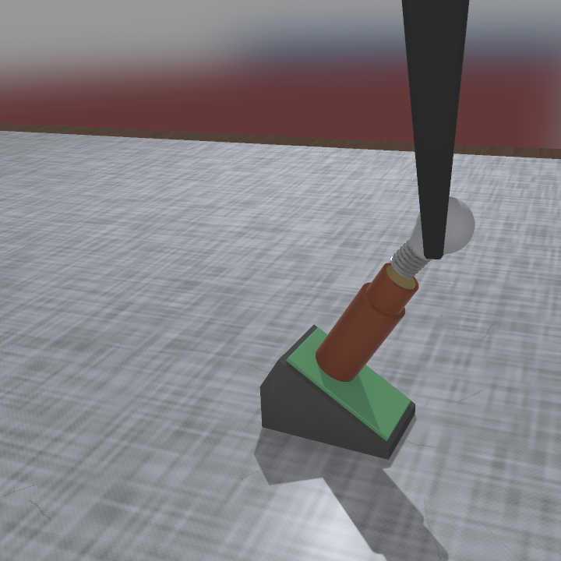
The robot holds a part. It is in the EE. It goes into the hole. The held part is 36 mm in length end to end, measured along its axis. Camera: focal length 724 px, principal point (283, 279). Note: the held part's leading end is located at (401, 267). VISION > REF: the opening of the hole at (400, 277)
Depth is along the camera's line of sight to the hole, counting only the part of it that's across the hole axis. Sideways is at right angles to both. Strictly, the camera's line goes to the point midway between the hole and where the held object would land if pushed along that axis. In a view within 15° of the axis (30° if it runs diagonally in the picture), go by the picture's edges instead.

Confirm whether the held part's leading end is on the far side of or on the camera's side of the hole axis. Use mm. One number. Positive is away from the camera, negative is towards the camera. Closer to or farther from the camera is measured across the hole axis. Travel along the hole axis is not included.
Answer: 2.6
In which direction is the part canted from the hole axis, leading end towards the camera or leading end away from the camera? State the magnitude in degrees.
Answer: 0°
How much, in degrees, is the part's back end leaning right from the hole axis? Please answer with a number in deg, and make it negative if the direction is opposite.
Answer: 8
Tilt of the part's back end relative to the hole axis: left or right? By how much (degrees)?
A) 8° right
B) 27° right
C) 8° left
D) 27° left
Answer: A
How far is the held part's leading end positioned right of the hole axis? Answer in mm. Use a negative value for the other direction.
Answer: -2.1
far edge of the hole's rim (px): (405, 270)
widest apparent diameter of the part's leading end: 29 px
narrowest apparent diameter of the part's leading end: 13 px
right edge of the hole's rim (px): (414, 287)
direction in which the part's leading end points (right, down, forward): [-0.55, 0.62, 0.56]
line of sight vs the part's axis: 63°
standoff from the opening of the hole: 2.1 mm
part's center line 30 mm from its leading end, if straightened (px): (444, 209)
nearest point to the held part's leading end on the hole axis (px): (403, 273)
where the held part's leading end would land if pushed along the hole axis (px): (398, 271)
